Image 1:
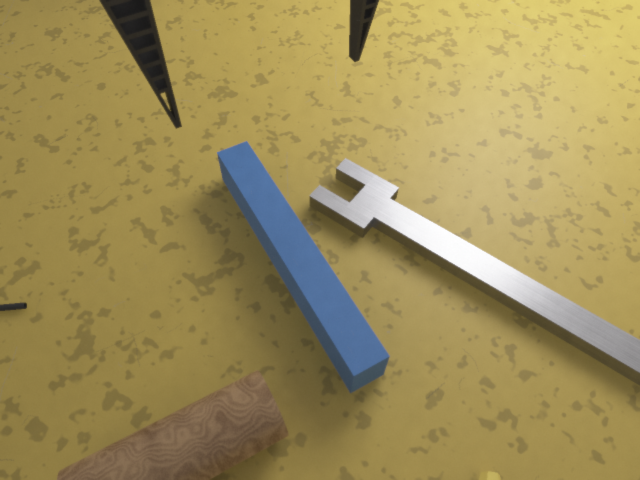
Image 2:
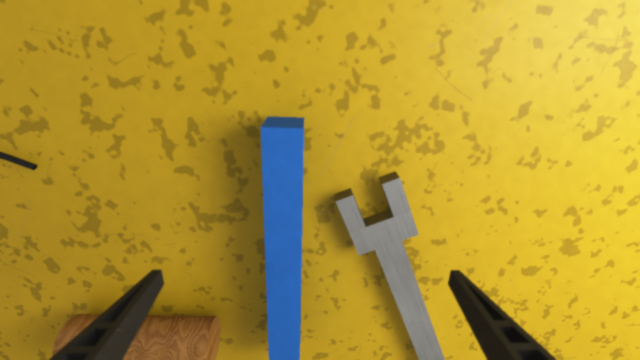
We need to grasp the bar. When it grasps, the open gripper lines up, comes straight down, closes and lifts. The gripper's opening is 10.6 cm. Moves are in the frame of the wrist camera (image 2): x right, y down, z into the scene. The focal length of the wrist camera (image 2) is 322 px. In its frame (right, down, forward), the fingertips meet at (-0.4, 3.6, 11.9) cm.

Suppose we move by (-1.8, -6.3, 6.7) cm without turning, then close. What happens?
It's held firmly, and lifts cleanly.
